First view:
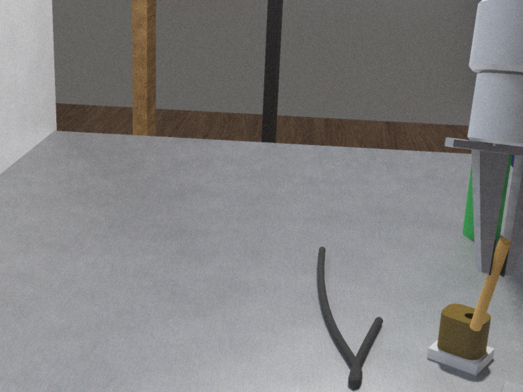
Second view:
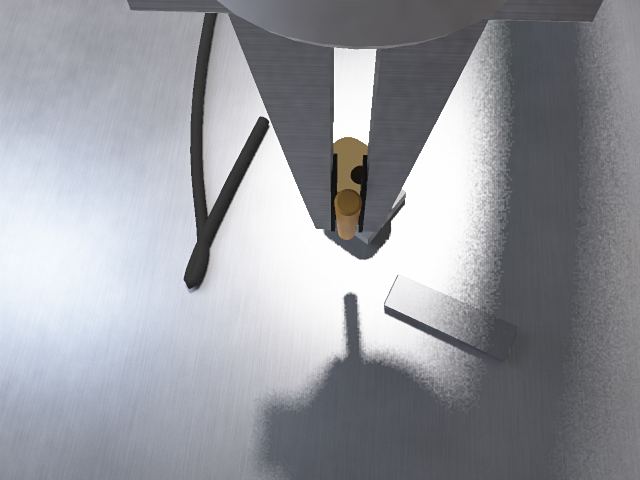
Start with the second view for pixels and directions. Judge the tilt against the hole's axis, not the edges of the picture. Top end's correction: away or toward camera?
away
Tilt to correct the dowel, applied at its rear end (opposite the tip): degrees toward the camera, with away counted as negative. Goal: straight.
-15°
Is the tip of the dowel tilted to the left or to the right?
The tip is tilted to the left.
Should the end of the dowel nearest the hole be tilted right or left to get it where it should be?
right
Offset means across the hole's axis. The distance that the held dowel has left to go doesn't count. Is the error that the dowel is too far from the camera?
No
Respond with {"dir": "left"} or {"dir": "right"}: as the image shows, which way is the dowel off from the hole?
{"dir": "left"}
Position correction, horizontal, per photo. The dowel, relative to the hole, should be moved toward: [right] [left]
Right
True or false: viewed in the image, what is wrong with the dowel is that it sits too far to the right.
False
